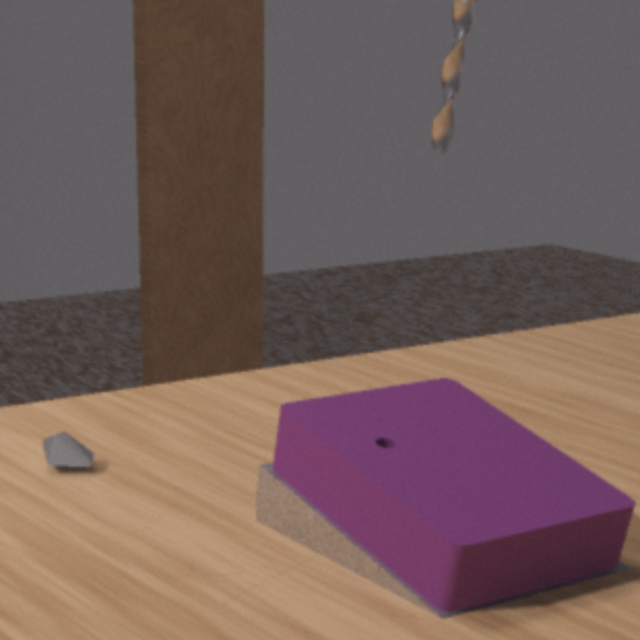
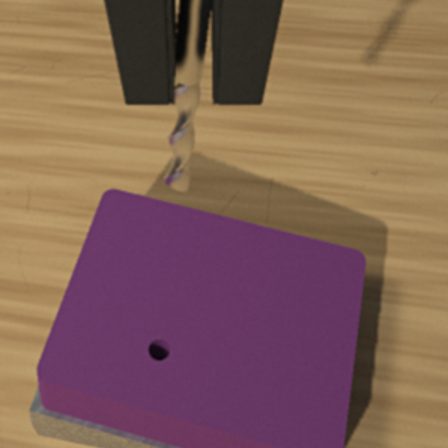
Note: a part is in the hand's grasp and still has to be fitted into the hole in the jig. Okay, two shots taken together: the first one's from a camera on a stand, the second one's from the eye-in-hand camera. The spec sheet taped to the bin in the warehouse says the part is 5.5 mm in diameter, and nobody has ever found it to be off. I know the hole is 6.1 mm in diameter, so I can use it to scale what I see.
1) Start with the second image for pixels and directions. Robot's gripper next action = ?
It's lined up and straight, so slide it straight in.

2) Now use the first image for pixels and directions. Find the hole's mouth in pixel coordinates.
(386, 443)

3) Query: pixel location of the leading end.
(438, 150)

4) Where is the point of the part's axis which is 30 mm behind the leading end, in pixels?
(462, 21)

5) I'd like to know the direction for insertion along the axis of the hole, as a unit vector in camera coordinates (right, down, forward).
[-0.14, 0.83, 0.54]

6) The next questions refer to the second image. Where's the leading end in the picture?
(176, 184)

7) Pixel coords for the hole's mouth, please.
(159, 350)

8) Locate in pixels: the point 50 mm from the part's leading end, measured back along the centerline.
(193, 16)

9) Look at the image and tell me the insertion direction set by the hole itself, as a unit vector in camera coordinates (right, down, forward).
[-0.07, 0.69, 0.72]

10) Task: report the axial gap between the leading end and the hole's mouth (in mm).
80.1 mm

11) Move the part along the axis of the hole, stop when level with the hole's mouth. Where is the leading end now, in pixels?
(159, 350)

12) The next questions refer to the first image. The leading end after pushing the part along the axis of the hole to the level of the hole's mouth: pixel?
(386, 443)
